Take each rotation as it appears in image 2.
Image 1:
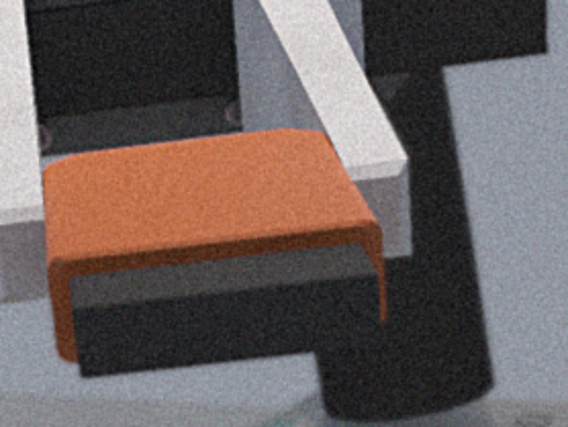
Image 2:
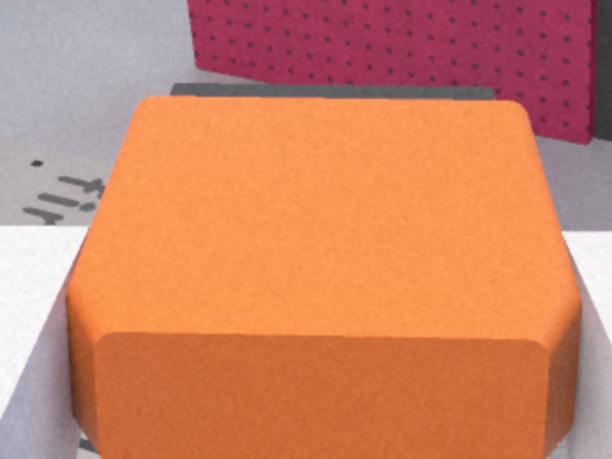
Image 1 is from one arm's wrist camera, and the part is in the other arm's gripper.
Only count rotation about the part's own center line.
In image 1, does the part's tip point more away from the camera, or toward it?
Toward
